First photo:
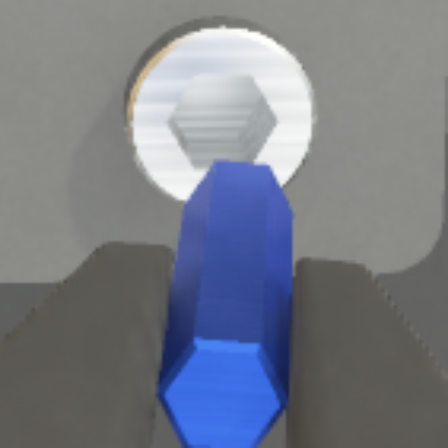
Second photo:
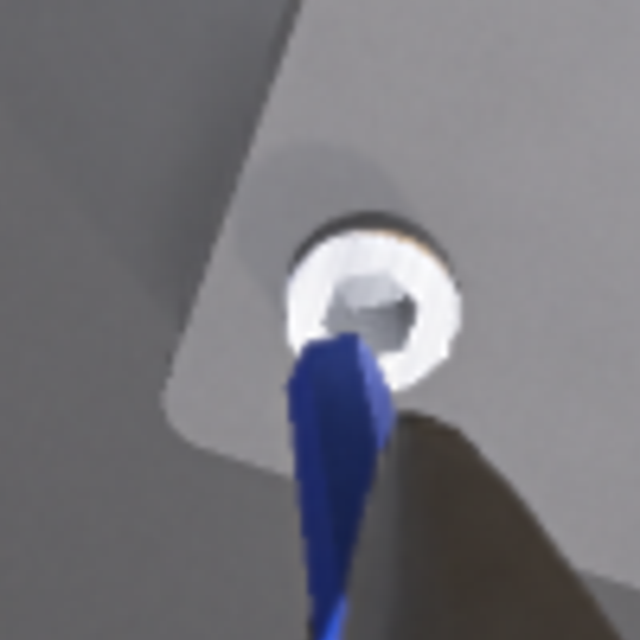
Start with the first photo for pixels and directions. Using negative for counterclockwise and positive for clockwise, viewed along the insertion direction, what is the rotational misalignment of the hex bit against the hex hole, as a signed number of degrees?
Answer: +4°

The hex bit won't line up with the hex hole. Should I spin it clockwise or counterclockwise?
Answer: Spin it 4° counterclockwise.

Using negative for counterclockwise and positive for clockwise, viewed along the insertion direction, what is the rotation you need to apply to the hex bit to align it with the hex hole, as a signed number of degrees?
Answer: -4°

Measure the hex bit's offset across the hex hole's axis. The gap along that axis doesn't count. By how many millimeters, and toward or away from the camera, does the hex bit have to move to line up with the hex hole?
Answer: 2.6 mm toward the camera.

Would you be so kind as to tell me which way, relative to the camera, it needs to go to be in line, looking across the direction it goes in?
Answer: Toward the camera

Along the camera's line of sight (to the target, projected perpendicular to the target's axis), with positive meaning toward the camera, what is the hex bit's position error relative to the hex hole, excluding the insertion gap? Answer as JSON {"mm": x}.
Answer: {"mm": -2.6}

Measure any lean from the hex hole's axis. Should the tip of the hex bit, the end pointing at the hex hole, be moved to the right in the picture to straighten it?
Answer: No

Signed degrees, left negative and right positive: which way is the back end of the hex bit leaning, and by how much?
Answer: -6°

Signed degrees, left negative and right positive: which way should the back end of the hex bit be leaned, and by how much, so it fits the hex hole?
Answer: +6°

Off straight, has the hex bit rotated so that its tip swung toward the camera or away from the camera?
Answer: Away from the camera

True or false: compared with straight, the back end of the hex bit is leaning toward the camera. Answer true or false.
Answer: true

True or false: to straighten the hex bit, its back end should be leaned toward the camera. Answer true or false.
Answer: false
